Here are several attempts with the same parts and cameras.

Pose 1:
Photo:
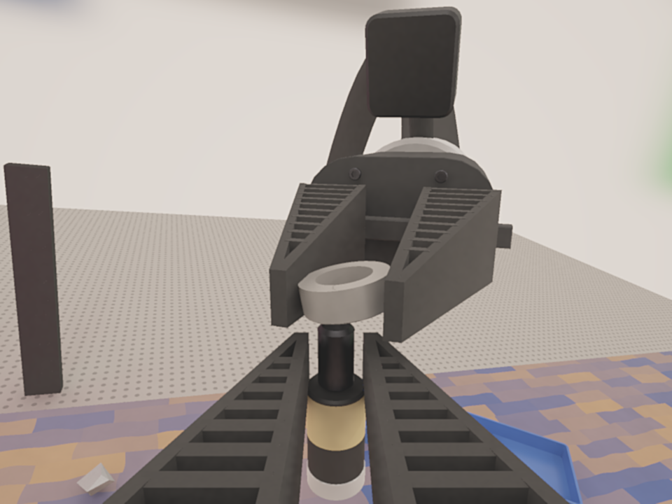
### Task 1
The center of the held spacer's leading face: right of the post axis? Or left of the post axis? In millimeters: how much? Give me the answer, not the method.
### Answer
right, 3 mm
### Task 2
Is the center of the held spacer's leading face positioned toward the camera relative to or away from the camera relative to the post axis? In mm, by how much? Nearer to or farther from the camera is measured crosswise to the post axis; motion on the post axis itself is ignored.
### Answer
toward, 5 mm
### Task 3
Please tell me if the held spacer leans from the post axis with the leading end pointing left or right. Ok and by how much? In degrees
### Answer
right, 10°
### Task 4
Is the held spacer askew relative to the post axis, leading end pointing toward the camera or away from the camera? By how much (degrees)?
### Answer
toward, 3°

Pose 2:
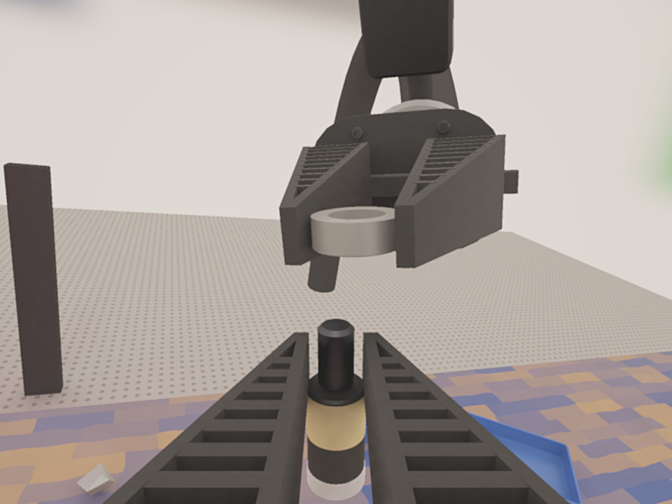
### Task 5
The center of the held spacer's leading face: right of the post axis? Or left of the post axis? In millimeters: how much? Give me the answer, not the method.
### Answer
right, 5 mm
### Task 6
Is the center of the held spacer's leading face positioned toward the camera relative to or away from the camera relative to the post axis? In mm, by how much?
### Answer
away, 1 mm
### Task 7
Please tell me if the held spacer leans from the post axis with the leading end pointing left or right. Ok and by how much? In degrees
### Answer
right, 3°
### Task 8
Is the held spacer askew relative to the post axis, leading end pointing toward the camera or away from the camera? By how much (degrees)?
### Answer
toward, 1°

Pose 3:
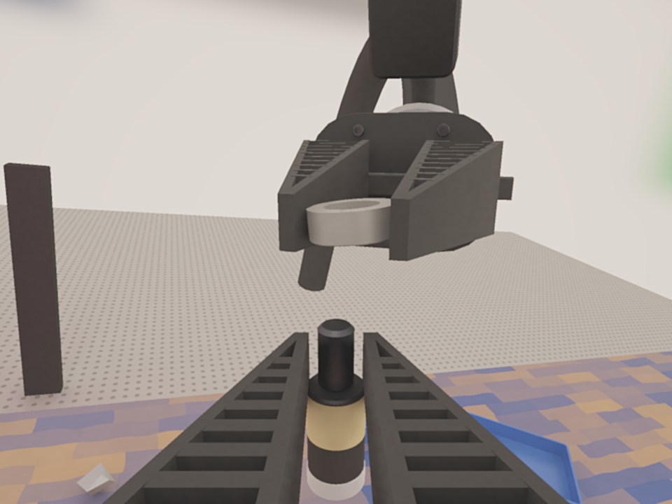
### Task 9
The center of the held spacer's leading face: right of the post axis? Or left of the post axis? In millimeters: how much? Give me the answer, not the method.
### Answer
right, 5 mm
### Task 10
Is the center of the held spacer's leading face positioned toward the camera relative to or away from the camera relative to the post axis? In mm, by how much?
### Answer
away, 3 mm
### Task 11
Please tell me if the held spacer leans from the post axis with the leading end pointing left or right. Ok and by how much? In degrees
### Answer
right, 5°
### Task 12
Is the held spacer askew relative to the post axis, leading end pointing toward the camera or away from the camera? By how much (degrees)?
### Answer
toward, 2°

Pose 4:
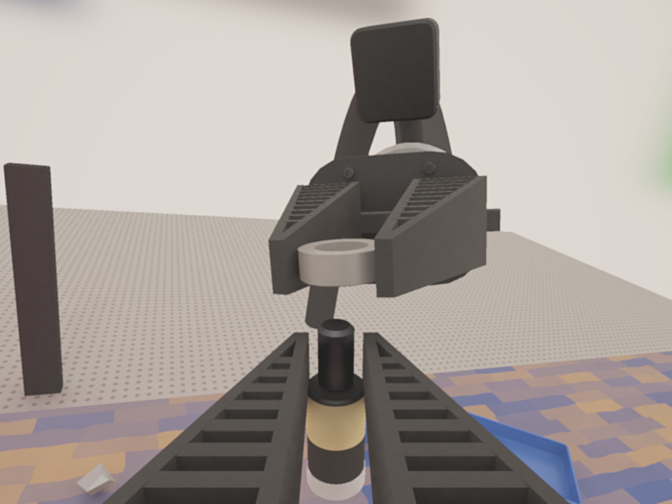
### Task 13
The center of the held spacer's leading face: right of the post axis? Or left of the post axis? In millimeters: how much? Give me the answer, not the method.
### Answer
right, 2 mm
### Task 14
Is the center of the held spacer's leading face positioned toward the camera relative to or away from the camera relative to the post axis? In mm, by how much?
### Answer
away, 5 mm
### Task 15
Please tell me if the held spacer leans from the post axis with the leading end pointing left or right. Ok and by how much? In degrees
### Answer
right, 3°
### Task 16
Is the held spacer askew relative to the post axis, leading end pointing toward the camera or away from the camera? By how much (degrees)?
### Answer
toward, 5°

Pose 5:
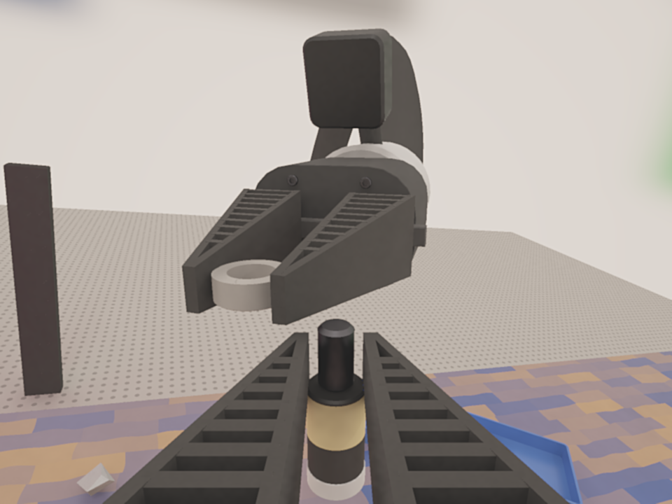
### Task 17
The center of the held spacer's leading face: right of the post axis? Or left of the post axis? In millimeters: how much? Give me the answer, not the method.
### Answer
left, 23 mm
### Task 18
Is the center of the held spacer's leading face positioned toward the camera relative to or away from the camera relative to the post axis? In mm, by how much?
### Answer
away, 19 mm
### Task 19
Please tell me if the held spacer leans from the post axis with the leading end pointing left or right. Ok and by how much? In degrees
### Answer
0°
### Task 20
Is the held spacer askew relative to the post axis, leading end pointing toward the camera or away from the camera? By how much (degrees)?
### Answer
0°

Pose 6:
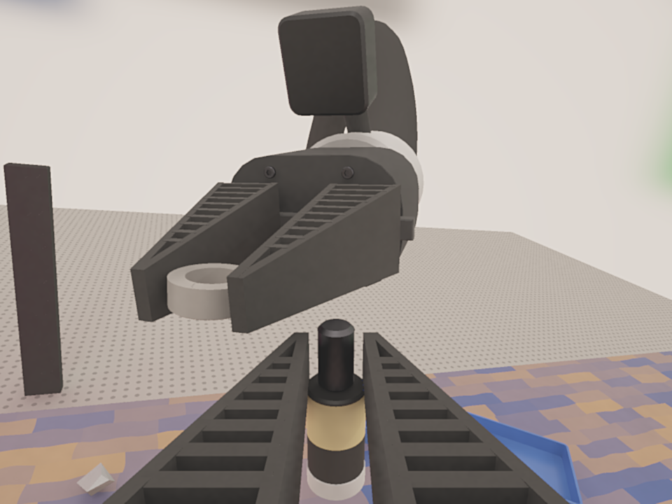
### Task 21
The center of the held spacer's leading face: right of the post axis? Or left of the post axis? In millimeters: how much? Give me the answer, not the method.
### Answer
left, 32 mm
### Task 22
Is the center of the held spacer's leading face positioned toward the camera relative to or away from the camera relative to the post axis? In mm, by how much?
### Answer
away, 8 mm
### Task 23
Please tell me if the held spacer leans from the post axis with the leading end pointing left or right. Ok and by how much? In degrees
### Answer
left, 4°
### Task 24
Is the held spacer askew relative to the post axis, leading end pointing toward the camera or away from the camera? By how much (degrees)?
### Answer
toward, 1°

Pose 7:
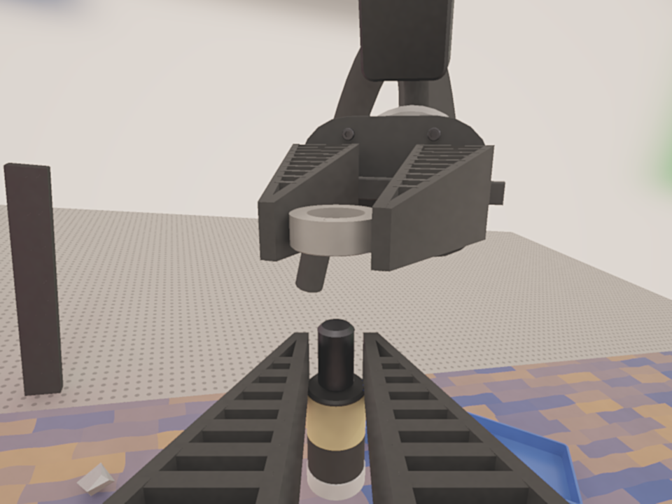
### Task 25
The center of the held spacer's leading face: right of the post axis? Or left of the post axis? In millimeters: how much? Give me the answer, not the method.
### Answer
0 mm
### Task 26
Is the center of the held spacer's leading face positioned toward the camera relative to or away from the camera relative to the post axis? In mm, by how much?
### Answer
0 mm
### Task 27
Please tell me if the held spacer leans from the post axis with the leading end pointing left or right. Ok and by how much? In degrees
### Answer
0°
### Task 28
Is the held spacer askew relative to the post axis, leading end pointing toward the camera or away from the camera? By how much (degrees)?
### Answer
0°

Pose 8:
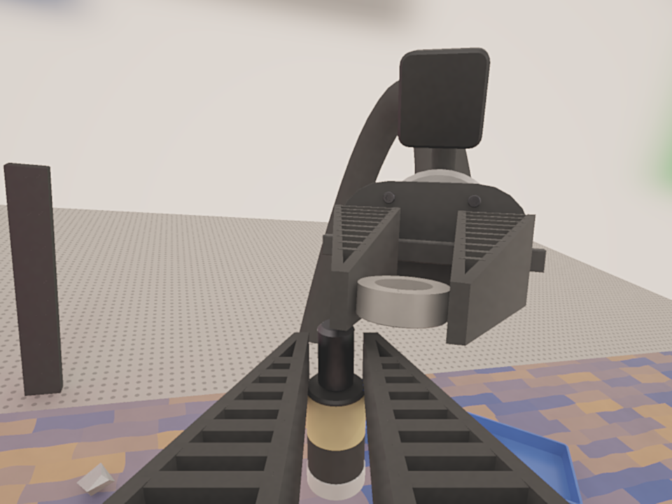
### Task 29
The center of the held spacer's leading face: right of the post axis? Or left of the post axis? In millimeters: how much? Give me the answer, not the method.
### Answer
right, 17 mm
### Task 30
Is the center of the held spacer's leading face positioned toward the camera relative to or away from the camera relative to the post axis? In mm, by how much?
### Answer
toward, 3 mm
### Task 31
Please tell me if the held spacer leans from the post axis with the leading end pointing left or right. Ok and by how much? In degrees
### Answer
left, 2°
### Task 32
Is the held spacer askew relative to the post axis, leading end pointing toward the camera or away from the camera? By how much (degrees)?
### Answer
toward, 9°
